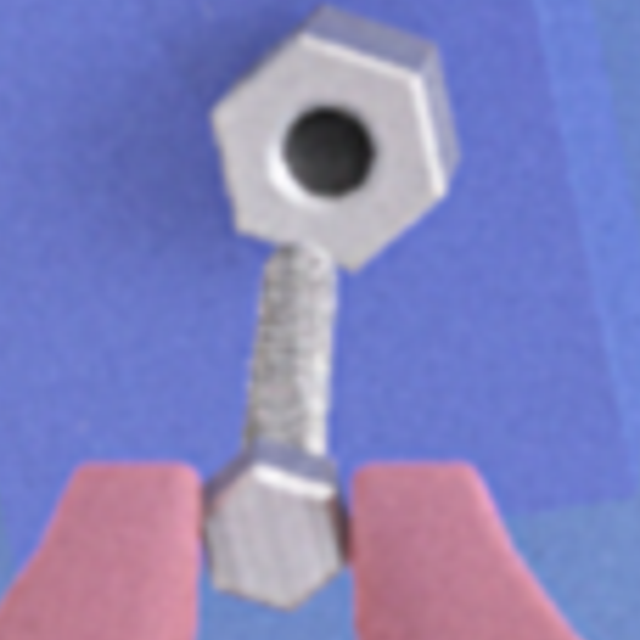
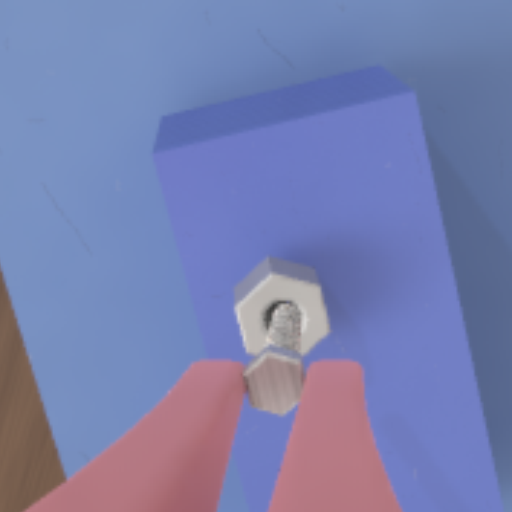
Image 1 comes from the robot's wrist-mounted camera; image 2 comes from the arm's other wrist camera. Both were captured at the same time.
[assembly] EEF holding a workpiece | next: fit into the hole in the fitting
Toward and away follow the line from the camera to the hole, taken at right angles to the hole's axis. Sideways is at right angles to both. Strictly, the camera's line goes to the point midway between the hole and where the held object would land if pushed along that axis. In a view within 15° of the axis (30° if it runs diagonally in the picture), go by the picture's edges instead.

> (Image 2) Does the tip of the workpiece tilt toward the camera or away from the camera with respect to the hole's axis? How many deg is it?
6 degrees away

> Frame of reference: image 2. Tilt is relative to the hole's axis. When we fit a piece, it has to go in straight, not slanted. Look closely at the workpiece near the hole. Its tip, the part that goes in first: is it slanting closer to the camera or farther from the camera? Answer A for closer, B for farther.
B

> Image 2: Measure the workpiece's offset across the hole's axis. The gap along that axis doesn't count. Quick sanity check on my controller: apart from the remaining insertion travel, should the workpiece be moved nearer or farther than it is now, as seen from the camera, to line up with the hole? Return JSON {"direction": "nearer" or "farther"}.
{"direction": "farther"}

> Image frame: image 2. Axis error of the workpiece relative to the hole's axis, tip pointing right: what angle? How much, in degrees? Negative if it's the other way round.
5

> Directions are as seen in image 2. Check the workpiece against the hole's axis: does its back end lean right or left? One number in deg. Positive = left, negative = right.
5

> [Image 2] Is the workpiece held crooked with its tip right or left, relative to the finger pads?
Left

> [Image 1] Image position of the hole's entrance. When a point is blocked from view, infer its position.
(326, 155)

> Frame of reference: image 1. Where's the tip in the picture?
(299, 274)

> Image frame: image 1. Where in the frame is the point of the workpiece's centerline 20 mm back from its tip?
(284, 429)

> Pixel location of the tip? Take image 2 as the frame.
(287, 317)

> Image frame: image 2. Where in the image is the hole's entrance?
(283, 320)

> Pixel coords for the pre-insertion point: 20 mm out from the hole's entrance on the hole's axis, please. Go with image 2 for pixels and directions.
(293, 370)

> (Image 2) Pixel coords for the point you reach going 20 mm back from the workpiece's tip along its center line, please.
(280, 355)

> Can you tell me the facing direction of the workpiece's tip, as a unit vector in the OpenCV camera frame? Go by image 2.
[-0.04, -0.12, 0.99]

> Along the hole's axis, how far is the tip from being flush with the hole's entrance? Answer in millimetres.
10.7 mm

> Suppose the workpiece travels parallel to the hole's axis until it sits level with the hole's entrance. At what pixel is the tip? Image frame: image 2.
(282, 293)

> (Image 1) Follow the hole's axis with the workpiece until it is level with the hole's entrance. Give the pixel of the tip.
(326, 223)

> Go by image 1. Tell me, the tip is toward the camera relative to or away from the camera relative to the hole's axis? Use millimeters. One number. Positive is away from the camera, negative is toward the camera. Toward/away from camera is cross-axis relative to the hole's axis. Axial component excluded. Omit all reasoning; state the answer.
3.5

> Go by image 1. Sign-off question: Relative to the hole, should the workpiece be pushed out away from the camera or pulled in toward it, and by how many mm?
In toward the camera, 3.5 mm
